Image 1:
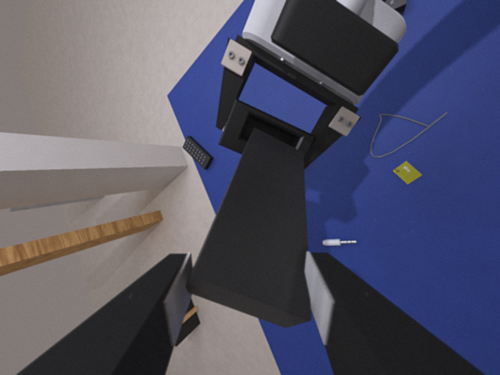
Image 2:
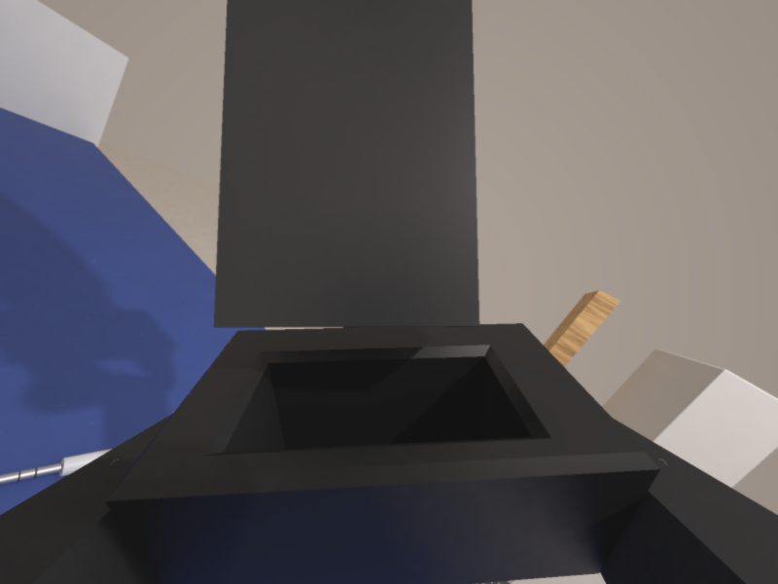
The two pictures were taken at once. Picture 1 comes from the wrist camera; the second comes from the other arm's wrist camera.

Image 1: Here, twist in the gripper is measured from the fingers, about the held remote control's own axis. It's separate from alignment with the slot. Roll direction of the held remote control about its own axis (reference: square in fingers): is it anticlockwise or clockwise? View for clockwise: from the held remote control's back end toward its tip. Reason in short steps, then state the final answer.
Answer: Across its tip, its midline runs from (250, 136) to (297, 160)
Square in the fingers, that would run from (248, 146) to (301, 151)
So it's rolled about 24° clockwise
So: Clockwise
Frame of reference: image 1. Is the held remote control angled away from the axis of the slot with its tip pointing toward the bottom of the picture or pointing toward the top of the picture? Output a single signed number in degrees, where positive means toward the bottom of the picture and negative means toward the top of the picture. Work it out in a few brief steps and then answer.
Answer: Tip at (274, 148)
50 mm back along its center line: (266, 190)
If it were straight, that would be at (288, 153)
The difference has a component of 38.1 px toward the bottom of the picture
At about 1.79 px/mm, that's 38.1 / 1.79 = 21.3 mm
Its back end leans asin(21.3 / 50) = 25° that way, so its tip points toward the top of the picture
So: -25
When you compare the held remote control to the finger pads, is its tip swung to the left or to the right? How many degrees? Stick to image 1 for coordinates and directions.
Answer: 11 degrees right
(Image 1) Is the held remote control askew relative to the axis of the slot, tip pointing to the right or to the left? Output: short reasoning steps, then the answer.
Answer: Tip at (274, 148)
50 mm back along its center line: (266, 190)
If it were straight, that would be at (288, 153)
The difference has a component of 18.7 px to the left
At about 1.81 px/mm, that's 18.7 / 1.81 = 10.3 mm
Its back end leans asin(10.3 / 50) = 12° that way, so its tip points to the right
So: Right
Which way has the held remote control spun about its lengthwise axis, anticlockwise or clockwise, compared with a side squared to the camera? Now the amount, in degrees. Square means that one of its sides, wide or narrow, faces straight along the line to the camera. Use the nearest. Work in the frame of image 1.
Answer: 19 degrees clockwise
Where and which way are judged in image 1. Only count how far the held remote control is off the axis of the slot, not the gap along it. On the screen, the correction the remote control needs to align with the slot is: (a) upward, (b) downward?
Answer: (a) upward
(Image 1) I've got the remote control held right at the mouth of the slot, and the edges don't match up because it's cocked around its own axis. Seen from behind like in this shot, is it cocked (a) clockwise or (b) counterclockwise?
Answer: a
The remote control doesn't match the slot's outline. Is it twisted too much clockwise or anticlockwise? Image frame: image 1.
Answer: clockwise
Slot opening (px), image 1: (270, 137)
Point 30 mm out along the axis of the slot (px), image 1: (276, 137)
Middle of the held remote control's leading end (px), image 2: (353, 325)
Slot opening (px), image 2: (380, 387)
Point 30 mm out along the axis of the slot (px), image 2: (379, 213)
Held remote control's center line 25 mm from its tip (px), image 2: (354, 193)
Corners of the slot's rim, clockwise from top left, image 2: (266, 356), (485, 349), (534, 429), (220, 444)
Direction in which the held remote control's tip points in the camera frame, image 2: [0.00, 1.00, -0.07]
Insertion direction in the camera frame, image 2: [-0.01, 0.91, 0.41]
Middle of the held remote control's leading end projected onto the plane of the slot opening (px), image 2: (355, 363)
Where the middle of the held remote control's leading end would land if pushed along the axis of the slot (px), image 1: (272, 147)
